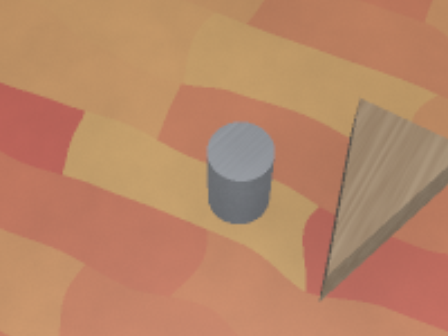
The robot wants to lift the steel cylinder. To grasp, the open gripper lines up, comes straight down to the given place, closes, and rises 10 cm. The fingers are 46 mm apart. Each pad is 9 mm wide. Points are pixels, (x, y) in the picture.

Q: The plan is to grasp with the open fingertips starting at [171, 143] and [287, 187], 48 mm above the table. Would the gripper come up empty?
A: Yes
